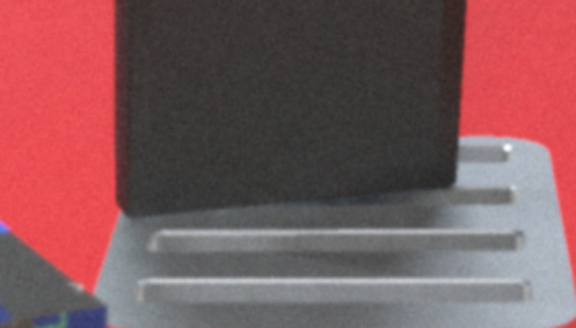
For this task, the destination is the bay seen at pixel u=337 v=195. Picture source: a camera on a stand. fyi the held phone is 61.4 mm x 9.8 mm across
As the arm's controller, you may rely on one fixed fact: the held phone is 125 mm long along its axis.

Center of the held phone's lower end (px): x=285, y=193
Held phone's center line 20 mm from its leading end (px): x=288, y=88
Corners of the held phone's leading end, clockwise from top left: x=116, y=202, x=438, y=169, x=455, y=185, x=127, y=218
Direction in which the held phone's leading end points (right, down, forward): [0.07, 0.89, 0.45]
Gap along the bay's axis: 1.1 mm
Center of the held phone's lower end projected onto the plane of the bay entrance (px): x=285, y=199
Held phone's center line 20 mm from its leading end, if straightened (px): x=285, y=86

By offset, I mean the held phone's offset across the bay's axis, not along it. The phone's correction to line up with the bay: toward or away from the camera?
Away

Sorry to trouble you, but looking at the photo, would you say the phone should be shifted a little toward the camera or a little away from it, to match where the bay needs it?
away

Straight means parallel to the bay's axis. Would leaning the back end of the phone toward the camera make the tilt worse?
Yes

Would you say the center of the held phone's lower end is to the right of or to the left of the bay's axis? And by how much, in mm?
9.3 mm left

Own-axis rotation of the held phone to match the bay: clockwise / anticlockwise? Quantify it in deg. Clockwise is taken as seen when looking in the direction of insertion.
19° clockwise

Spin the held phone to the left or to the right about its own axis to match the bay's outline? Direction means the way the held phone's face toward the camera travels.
Left
